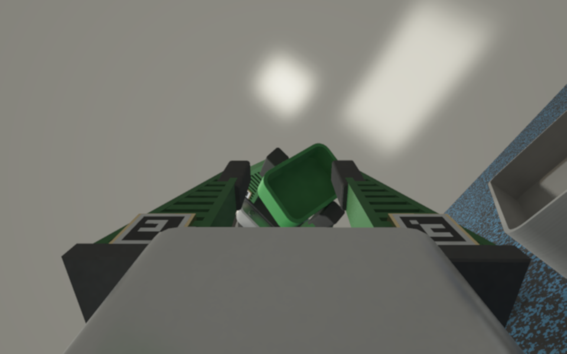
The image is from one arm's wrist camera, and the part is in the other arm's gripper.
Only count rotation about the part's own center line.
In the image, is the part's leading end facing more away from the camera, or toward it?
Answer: Toward
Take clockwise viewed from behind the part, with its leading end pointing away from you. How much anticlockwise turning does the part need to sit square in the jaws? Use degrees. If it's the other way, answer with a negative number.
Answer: -11
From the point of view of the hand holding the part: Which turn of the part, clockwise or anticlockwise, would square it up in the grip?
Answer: Clockwise
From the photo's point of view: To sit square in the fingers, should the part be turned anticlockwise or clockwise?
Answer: Anticlockwise
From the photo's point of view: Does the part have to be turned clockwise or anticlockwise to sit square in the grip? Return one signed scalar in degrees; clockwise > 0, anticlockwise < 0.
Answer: -11
